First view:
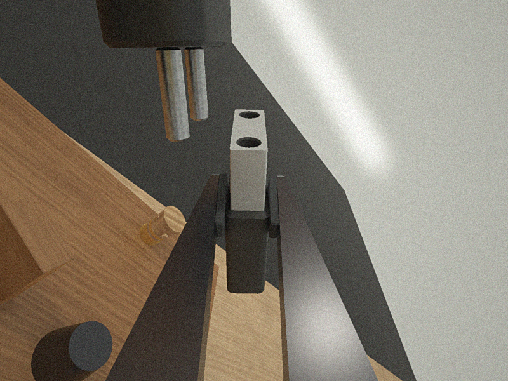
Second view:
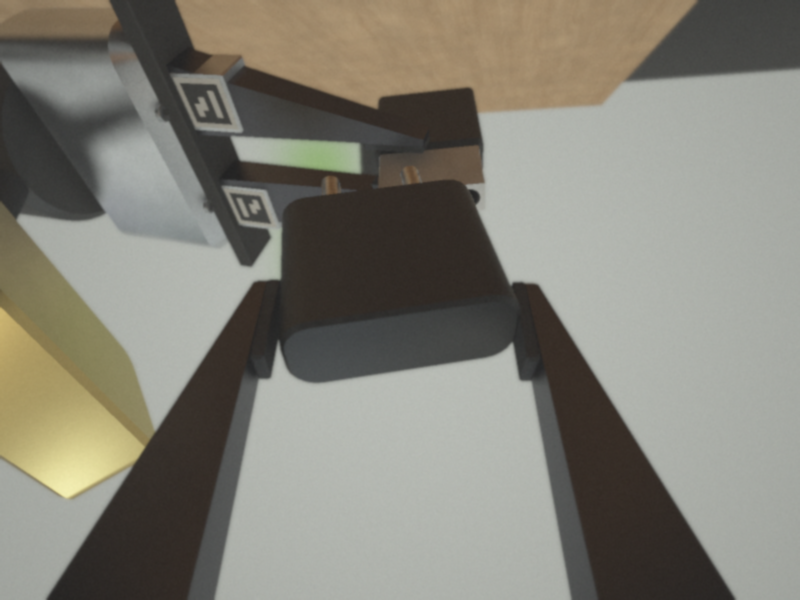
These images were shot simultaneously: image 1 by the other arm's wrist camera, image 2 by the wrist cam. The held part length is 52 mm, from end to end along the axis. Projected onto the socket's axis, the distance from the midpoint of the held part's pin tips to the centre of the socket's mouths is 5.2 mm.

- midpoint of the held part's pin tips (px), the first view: (190, 128)
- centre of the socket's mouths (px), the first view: (249, 127)
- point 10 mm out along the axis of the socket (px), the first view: (250, 89)
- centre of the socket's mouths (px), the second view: (432, 201)
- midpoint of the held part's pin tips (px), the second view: (370, 177)
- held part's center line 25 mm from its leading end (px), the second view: (383, 243)
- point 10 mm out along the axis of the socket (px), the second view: (433, 226)
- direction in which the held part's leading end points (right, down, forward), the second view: [-0.15, -0.70, 0.69]
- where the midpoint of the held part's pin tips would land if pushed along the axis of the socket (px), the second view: (370, 165)
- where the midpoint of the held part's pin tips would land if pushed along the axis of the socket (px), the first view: (192, 149)
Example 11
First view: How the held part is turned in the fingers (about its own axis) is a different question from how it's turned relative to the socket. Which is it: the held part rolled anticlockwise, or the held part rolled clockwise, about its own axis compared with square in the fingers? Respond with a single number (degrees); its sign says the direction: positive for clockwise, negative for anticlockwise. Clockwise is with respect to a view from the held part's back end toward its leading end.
-4
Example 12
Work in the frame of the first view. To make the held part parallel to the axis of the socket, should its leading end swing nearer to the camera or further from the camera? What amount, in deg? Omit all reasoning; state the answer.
9 degrees further
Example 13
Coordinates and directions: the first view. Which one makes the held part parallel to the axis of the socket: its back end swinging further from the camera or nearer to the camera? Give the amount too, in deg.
9 degrees nearer
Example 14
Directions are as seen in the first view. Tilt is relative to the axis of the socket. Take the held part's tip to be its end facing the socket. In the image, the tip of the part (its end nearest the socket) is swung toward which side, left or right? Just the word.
right
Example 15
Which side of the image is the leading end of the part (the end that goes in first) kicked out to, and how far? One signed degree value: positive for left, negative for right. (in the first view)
-2°
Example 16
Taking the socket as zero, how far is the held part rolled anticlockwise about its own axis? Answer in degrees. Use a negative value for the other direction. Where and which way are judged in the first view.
-4
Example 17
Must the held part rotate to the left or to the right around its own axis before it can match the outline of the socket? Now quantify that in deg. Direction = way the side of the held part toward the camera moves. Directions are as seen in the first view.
4 degrees right
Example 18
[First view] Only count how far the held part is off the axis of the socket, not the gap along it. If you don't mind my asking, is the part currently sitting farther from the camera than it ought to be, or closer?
closer
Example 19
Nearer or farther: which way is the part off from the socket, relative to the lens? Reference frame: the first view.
Nearer
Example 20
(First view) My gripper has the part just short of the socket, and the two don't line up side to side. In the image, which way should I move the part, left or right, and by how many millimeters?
Right, 14.1 mm
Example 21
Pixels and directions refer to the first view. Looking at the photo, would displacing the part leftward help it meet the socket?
No
